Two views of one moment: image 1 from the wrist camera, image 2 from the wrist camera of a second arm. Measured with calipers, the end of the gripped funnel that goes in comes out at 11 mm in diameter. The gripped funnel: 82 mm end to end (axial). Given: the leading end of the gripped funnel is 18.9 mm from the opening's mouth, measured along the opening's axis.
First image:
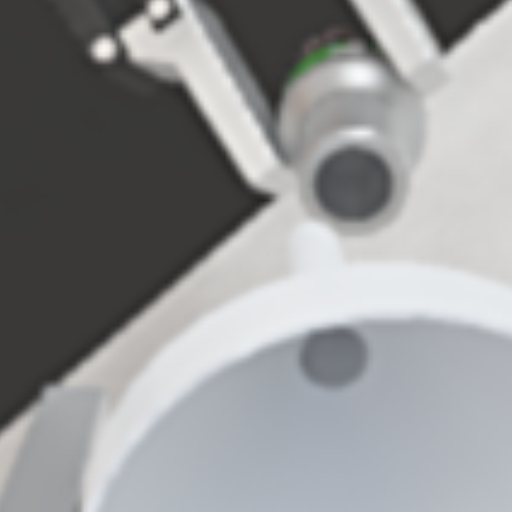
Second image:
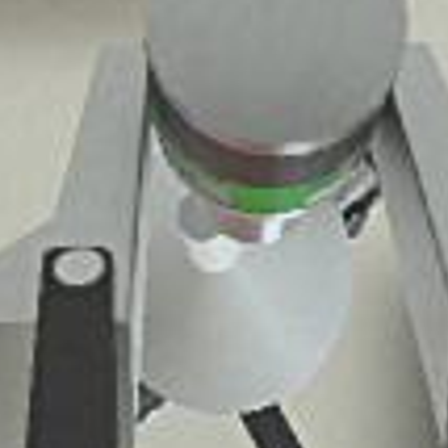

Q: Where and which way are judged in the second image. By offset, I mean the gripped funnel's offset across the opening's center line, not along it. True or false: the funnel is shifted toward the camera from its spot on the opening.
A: True

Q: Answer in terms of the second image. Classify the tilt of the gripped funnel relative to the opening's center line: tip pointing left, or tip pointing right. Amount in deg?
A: 3 degrees left

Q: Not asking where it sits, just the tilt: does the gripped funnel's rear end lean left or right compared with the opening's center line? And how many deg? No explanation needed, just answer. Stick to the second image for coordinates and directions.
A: 3 degrees right

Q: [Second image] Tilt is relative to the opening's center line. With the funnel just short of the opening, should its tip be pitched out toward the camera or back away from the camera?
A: Back away from the camera

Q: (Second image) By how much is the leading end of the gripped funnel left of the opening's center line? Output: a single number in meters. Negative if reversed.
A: 0.008

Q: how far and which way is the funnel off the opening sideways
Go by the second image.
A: 8 mm left
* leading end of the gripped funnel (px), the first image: (310, 247)
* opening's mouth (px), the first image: (353, 184)
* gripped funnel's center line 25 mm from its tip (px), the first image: (326, 319)
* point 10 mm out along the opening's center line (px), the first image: (353, 203)
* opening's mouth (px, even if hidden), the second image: (252, 179)
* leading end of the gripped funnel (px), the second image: (202, 215)
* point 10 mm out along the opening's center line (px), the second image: (250, 196)
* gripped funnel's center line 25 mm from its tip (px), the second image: (210, 235)
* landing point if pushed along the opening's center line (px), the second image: (202, 183)
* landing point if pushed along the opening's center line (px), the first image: (314, 208)
